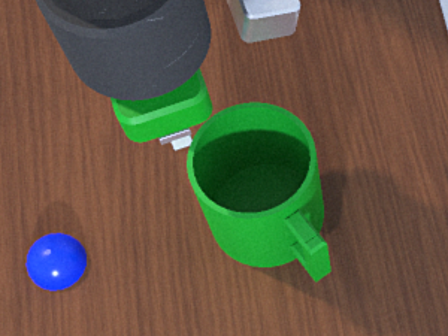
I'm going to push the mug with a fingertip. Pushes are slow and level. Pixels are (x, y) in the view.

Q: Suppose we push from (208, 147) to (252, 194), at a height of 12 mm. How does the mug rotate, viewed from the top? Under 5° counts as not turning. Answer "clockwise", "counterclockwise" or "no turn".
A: no turn
